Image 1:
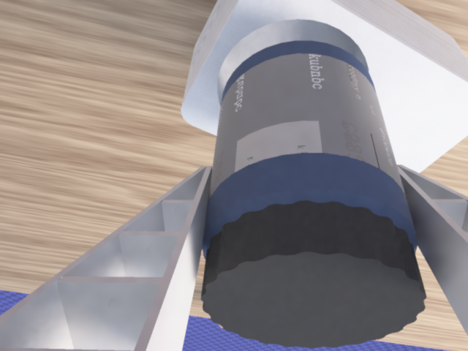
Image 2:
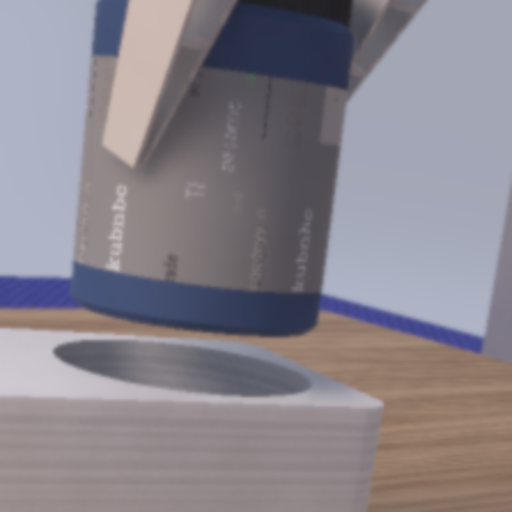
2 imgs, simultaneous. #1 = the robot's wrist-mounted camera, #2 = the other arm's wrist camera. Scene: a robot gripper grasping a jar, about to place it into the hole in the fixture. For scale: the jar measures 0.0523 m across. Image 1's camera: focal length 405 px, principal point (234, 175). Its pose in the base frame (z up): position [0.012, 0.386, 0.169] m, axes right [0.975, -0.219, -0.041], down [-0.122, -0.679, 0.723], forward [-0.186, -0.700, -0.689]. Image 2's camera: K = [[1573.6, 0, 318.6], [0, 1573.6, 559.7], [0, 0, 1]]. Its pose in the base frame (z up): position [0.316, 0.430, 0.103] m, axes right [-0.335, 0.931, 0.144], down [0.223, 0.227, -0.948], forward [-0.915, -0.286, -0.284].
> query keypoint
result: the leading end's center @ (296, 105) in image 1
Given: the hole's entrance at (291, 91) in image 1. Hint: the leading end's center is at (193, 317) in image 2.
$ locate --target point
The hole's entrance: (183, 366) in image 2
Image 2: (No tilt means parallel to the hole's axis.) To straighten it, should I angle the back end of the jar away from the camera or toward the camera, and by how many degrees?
Toward the camera, 2 degrees
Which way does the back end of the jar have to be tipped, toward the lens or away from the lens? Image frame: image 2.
Toward the lens
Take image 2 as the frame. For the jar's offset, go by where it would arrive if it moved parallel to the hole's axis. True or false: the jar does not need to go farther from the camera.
False
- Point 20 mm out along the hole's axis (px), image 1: (295, 126)
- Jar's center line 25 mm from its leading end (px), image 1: (299, 156)
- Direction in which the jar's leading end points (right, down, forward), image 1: [0.06, -0.74, 0.67]
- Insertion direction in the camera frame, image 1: [0.04, -0.72, 0.69]
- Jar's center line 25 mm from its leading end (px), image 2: (207, 196)
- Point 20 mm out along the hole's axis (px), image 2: (194, 272)
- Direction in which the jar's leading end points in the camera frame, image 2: [-0.13, 0.96, 0.25]
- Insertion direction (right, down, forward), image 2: [-0.14, 0.95, 0.28]
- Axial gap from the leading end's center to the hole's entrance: 10.9 mm
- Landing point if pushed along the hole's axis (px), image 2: (187, 368)
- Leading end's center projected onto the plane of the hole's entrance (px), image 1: (294, 87)
